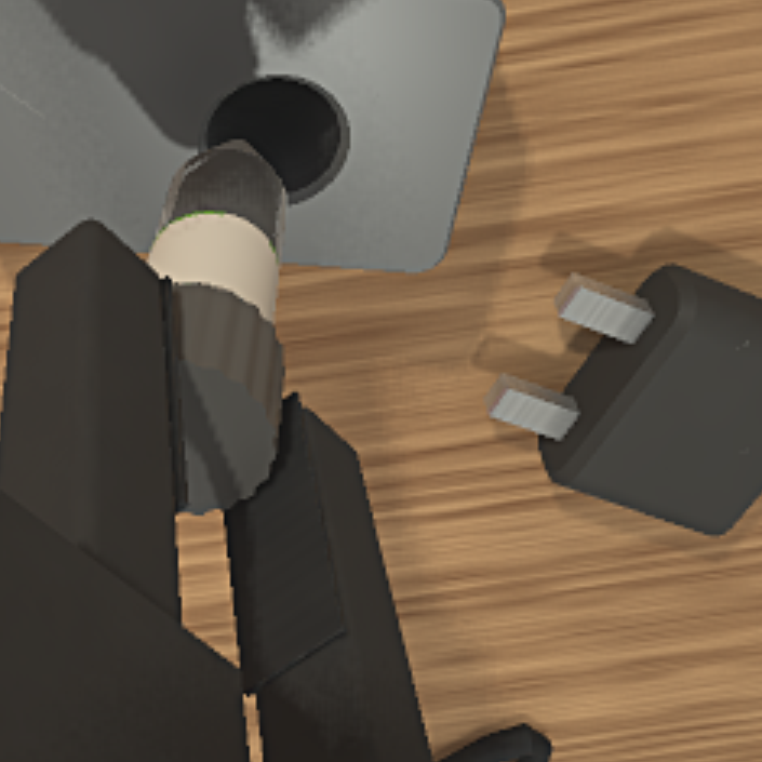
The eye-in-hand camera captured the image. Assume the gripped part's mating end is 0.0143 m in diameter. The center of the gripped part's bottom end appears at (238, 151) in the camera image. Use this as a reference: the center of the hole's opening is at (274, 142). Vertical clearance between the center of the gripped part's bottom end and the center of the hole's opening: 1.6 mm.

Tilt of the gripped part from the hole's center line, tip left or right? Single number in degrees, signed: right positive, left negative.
9

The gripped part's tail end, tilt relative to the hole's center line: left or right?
left

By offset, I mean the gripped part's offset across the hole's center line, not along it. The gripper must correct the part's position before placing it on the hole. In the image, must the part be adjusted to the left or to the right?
To the right

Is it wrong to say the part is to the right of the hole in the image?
Yes

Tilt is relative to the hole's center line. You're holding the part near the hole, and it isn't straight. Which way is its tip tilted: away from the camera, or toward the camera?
away

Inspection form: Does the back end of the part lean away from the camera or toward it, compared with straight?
The back end leans 3° toward the camera.
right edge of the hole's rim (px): (341, 131)
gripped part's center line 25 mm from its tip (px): (216, 257)
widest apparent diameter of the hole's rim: 136 px
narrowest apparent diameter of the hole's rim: 117 px
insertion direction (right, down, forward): [-0.06, -0.47, 0.88]
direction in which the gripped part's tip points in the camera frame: [0.11, -0.44, 0.89]
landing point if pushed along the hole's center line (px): (237, 145)
